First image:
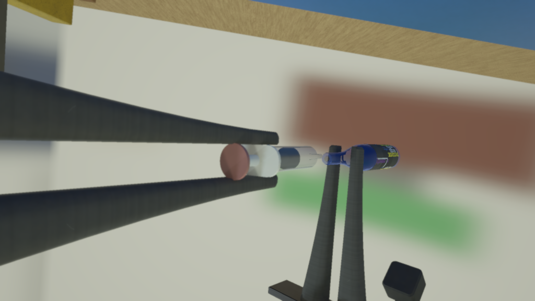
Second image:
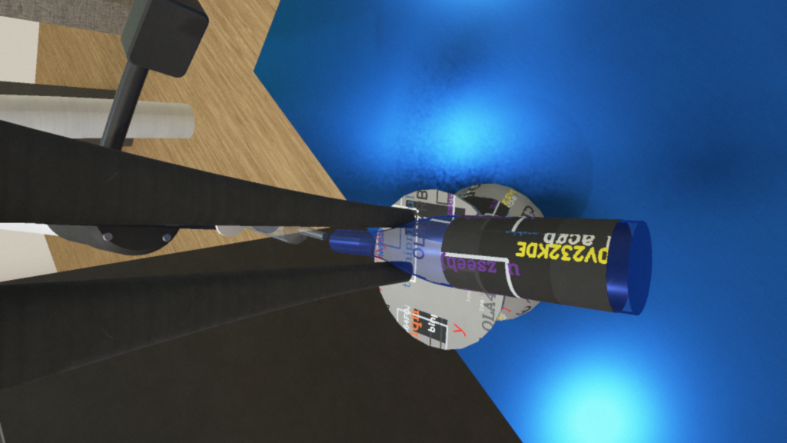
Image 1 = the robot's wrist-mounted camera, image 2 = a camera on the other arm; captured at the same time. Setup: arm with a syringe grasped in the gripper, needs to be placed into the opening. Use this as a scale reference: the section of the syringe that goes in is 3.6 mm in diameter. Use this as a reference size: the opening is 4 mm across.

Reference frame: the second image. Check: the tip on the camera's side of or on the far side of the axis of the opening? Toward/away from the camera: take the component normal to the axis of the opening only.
Far side
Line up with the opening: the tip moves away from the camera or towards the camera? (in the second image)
Towards
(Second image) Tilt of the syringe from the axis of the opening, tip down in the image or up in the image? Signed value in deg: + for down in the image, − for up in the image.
8
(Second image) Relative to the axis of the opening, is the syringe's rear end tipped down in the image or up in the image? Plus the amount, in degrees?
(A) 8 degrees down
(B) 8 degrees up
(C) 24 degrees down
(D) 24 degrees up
B
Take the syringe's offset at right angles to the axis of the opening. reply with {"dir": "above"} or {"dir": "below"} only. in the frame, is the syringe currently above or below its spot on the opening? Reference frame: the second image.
{"dir": "above"}
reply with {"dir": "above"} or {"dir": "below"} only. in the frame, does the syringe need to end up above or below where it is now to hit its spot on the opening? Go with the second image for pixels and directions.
{"dir": "below"}
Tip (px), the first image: [320, 156]
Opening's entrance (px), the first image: [326, 158]
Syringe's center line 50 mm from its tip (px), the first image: [276, 158]
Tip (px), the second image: [325, 236]
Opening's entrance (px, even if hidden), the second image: [337, 240]
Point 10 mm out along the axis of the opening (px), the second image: [318, 238]
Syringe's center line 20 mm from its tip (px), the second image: [292, 226]
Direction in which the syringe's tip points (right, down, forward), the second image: [0.74, 0.17, -0.65]
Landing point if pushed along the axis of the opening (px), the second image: [341, 237]
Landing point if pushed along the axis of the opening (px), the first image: [328, 155]
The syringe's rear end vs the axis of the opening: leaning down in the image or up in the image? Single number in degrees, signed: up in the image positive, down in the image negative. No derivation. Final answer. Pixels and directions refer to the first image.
-1
